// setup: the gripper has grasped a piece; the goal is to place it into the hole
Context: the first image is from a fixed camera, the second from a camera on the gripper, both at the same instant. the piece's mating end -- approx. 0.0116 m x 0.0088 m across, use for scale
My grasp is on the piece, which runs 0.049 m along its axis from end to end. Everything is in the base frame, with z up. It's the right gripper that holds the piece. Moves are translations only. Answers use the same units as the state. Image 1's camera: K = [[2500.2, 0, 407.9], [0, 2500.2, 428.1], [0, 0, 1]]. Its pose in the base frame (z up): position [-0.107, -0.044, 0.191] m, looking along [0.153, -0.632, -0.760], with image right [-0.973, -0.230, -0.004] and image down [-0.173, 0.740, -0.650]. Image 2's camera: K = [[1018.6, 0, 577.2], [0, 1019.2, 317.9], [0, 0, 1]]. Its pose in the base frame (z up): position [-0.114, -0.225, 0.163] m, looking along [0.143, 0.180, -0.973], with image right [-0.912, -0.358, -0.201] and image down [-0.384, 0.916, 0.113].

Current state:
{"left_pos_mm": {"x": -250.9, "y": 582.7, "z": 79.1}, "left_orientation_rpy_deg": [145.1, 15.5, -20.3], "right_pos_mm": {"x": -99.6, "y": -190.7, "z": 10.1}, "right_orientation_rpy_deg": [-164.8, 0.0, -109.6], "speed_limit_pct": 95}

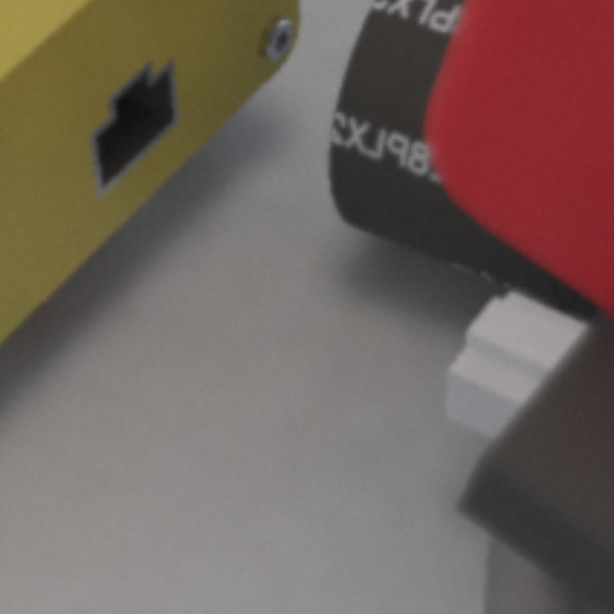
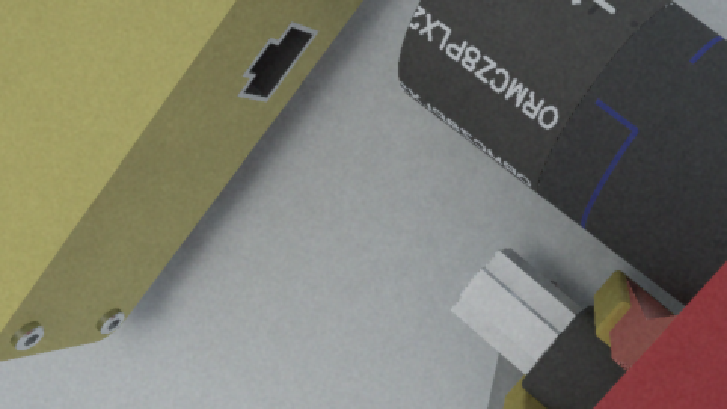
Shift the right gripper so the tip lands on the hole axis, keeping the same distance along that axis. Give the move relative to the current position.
{"x": -1.5, "y": -4.2, "z": 3.6}

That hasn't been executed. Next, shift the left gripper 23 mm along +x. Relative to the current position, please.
{"x": 23.0, "y": 0.0, "z": 0.0}
